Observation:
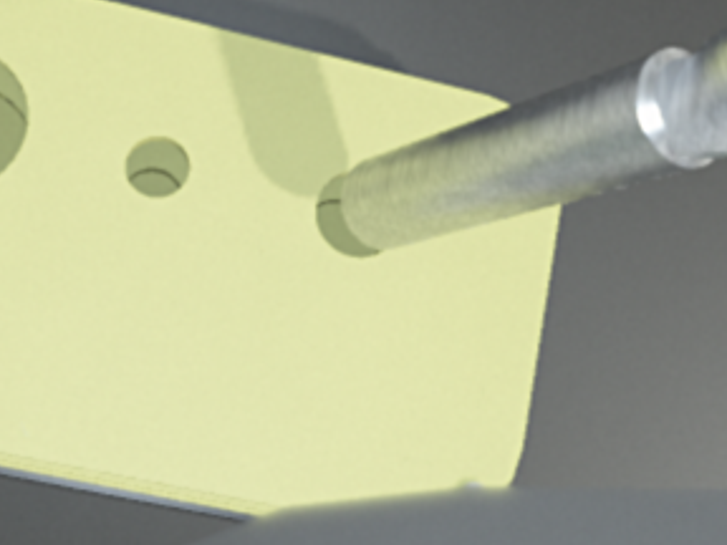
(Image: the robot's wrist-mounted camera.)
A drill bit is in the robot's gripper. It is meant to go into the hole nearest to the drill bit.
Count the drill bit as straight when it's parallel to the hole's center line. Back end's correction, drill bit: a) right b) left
b
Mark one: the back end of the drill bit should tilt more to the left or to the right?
left
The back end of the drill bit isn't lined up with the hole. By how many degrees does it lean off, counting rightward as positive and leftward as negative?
+21°
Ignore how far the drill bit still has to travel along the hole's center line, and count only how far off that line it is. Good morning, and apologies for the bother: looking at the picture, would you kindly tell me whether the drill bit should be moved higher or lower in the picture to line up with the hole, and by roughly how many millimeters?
Higher, by 1.8 mm
